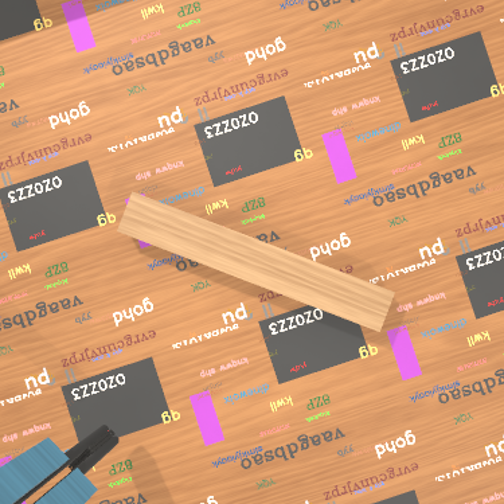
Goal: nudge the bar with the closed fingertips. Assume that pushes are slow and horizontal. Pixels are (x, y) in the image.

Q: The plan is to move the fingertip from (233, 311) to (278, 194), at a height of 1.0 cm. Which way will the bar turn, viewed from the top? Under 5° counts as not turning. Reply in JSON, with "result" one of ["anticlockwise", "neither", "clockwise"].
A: {"result": "clockwise"}
